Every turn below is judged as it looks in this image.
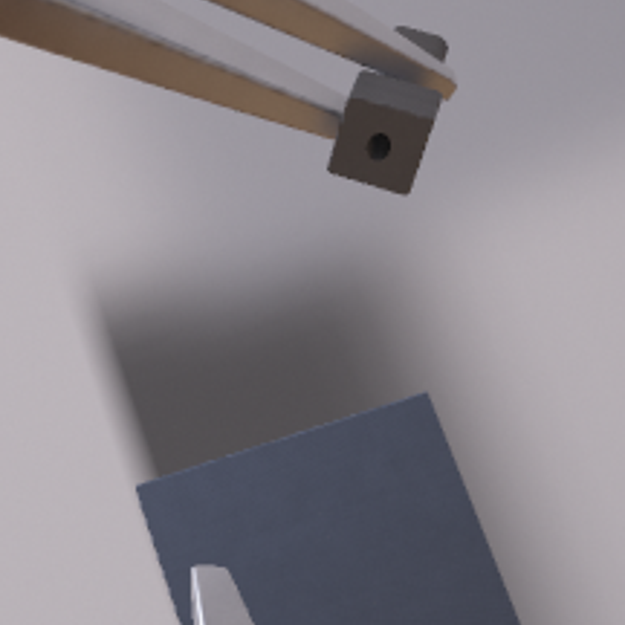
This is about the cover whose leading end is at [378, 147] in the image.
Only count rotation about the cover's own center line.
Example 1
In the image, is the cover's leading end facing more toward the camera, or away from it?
toward

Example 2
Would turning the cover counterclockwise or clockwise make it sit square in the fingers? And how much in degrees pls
12° clockwise
